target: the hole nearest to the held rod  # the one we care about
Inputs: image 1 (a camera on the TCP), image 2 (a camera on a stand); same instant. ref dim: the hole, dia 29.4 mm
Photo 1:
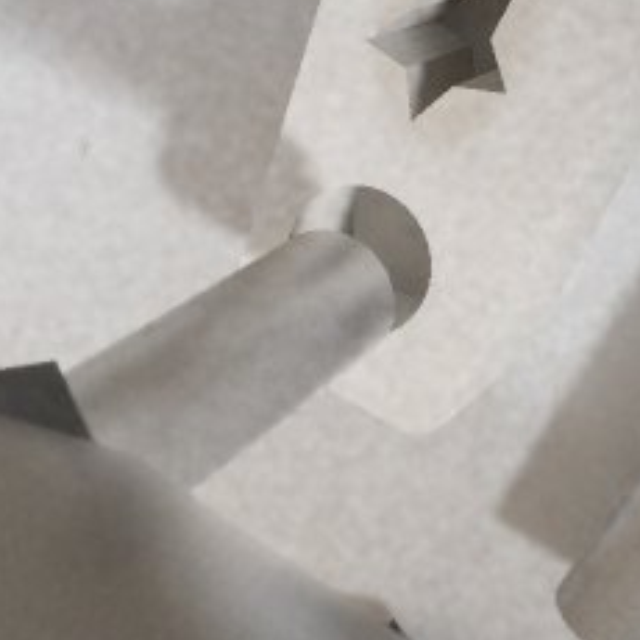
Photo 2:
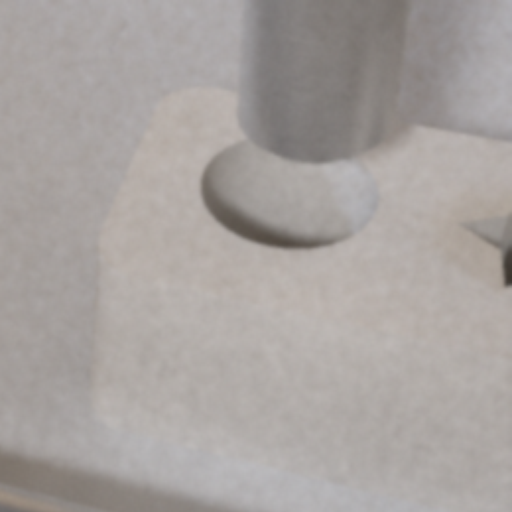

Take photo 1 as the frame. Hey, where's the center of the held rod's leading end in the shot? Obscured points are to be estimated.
[334, 294]
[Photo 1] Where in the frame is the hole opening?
[355, 263]
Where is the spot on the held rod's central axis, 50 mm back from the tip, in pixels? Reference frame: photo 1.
[154, 415]
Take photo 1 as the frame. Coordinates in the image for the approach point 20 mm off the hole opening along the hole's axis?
[299, 295]
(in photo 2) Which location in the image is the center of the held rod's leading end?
[314, 122]
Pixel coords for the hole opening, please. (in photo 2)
[288, 189]
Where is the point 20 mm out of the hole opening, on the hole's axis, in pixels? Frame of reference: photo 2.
[305, 92]
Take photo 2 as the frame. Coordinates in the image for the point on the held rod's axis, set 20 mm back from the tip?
[325, 13]
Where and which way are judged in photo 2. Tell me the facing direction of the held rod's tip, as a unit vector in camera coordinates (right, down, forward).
[0.11, 0.65, 0.75]
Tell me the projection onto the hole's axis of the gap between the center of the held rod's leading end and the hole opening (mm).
18.8 mm
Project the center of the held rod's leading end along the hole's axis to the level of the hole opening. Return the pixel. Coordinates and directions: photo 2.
[298, 214]
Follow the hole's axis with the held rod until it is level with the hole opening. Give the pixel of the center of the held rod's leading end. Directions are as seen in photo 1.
[386, 263]
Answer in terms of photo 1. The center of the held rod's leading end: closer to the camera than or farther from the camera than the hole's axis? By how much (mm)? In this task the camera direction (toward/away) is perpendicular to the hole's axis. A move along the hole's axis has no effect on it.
closer, 5.5 mm
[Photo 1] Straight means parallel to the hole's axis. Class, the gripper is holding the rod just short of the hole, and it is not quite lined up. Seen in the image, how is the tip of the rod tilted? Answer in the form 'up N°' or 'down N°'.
up 2.2°
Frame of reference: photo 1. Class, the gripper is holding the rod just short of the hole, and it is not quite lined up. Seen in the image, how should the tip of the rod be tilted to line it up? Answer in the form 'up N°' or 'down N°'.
down 2.2°
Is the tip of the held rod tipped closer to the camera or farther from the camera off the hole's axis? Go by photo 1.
closer
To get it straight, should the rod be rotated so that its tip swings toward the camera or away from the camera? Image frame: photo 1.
Away from the camera
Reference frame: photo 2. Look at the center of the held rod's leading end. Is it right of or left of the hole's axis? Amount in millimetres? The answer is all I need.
right, 2.1 mm
